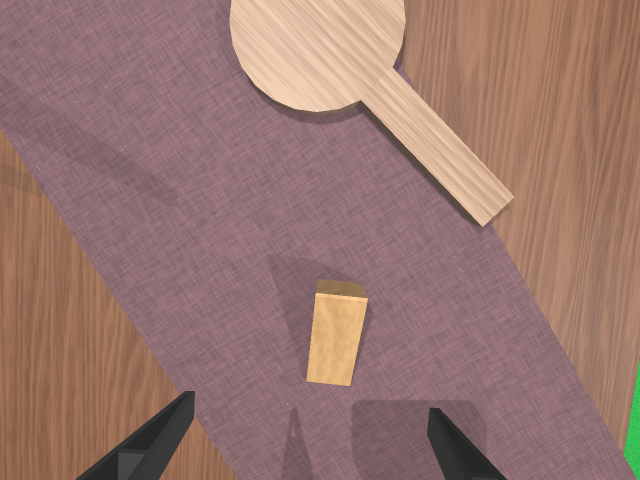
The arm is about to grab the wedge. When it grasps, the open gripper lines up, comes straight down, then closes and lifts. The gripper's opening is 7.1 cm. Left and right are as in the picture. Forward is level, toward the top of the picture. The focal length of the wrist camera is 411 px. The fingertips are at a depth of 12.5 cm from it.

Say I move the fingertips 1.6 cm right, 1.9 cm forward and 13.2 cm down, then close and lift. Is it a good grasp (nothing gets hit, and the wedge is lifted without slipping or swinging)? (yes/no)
no

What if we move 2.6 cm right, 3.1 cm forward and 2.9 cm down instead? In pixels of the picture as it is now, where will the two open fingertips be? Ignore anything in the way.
(288, 283) and (482, 296)
